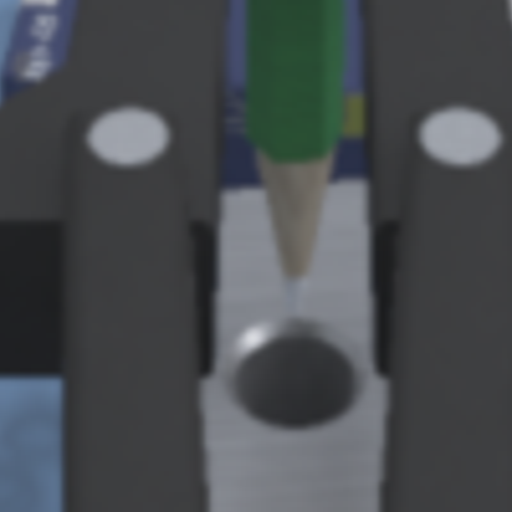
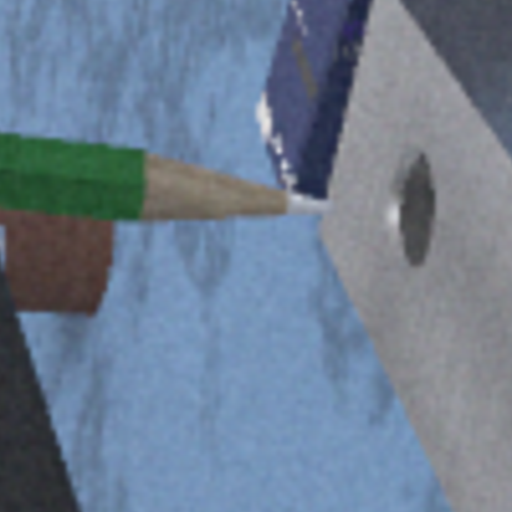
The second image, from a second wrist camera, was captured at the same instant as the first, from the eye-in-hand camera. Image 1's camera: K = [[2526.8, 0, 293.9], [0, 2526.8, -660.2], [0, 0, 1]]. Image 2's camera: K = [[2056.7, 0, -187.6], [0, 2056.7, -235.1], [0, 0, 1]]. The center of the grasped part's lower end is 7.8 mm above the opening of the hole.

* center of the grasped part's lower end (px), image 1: (295, 312)
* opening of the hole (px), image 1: (295, 372)
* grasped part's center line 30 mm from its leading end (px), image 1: (295, 25)
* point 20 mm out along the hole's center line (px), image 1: (295, 191)
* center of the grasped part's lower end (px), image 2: (333, 209)
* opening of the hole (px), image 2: (410, 211)
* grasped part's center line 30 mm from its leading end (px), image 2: (24, 173)
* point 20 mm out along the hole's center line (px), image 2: (206, 188)
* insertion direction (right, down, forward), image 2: [0.99, 0.12, 0.05]
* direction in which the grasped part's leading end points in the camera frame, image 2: [0.99, 0.12, 0.05]
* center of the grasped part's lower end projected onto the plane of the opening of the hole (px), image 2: (413, 218)
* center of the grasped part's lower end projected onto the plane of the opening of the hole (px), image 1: (295, 382)
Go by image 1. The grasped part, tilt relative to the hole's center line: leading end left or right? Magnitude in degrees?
0 degrees
